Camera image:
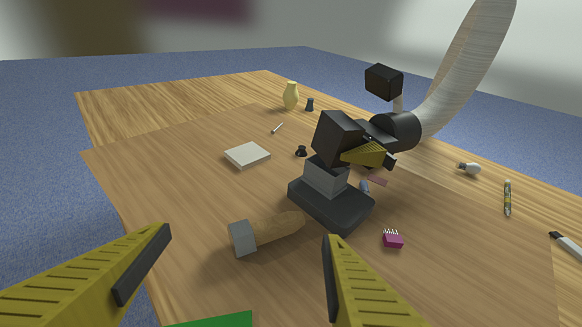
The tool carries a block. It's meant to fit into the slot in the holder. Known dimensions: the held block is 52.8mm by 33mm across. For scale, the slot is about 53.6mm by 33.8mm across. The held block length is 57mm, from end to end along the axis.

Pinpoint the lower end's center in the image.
[329, 156]
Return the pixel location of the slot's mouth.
[327, 163]
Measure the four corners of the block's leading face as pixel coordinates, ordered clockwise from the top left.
[310, 146], [328, 144], [349, 166], [329, 169]
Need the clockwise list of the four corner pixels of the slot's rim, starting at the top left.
[306, 159], [321, 151], [349, 168], [335, 177]
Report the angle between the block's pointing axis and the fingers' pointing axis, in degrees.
84
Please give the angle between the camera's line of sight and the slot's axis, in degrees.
56
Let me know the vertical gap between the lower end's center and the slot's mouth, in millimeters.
14.0
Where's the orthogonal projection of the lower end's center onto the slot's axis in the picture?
[329, 155]
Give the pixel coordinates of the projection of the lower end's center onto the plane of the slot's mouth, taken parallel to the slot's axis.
[327, 164]
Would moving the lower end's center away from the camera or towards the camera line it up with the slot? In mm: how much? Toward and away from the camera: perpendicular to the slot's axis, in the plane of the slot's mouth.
Unclear from this view: somewhere between 8.0 mm towards and 4.0 mm away. A closer look or another angle would help.
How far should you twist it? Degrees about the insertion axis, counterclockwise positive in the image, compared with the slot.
+18
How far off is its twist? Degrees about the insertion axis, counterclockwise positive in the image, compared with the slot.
-18
